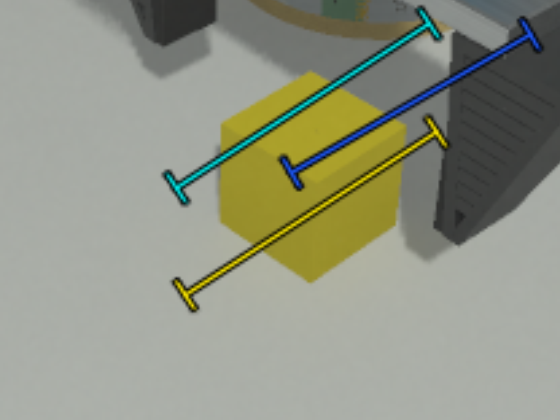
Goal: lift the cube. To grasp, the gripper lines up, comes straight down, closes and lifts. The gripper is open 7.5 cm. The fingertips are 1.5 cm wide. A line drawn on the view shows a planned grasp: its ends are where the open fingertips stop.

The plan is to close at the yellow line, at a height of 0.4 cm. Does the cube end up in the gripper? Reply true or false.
true
